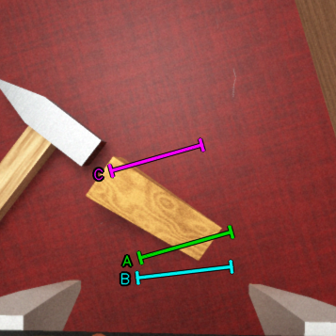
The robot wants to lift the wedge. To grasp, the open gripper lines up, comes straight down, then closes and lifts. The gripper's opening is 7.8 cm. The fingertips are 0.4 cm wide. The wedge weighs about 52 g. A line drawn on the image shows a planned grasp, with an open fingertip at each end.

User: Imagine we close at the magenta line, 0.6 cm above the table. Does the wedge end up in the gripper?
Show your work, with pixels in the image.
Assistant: Open fingertips: (111, 170) and (201, 144)
Way in: a finger hits the wedge at (99, 175).
Answer: No
